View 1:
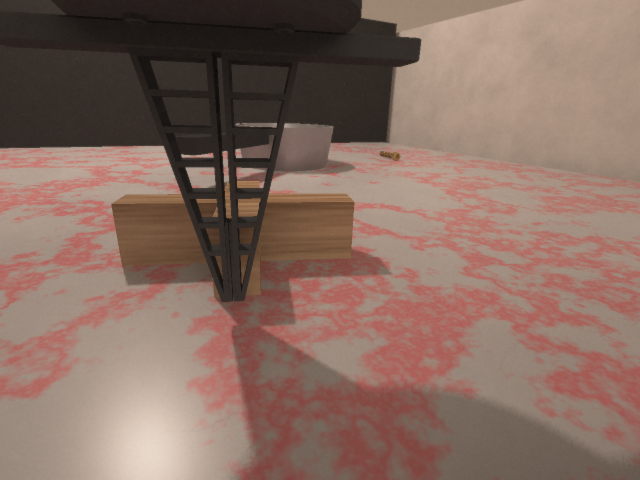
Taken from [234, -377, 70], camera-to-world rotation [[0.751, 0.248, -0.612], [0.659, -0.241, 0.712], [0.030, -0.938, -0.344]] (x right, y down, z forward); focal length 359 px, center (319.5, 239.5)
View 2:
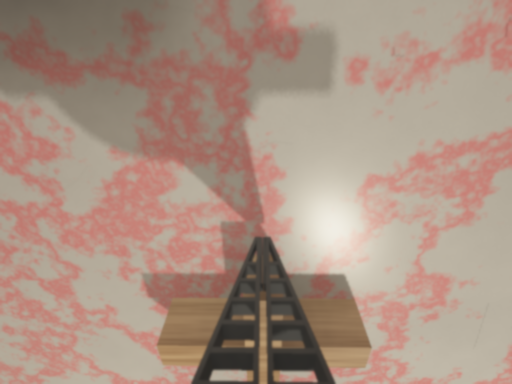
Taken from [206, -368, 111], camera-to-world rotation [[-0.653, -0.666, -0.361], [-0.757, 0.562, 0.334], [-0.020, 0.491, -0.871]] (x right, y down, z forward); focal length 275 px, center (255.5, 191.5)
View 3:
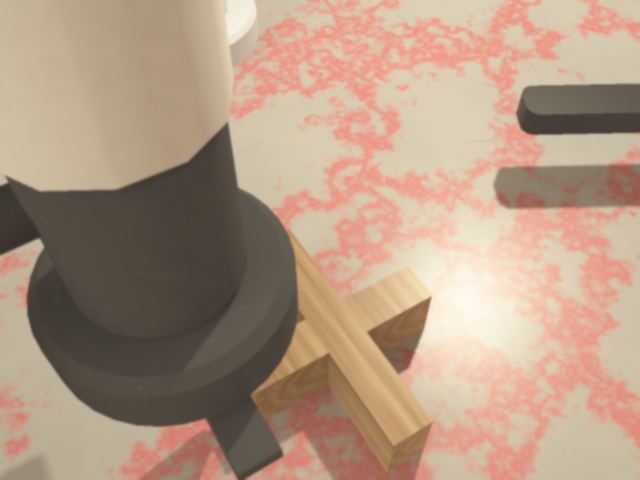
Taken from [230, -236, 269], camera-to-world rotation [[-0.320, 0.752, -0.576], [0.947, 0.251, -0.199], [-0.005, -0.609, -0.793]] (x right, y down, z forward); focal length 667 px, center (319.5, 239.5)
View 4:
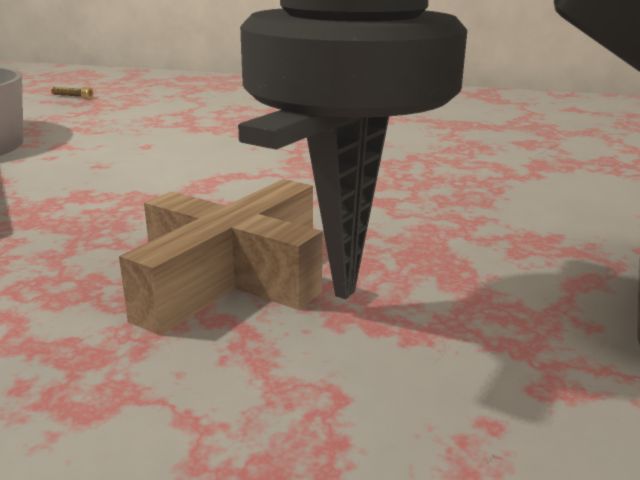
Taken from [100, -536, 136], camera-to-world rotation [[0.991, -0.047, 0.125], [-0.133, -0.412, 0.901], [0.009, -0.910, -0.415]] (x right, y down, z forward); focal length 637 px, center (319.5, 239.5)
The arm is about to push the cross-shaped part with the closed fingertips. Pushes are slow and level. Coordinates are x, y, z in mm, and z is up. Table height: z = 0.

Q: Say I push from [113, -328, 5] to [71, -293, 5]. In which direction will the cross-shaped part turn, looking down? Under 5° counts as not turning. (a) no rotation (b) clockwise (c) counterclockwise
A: b
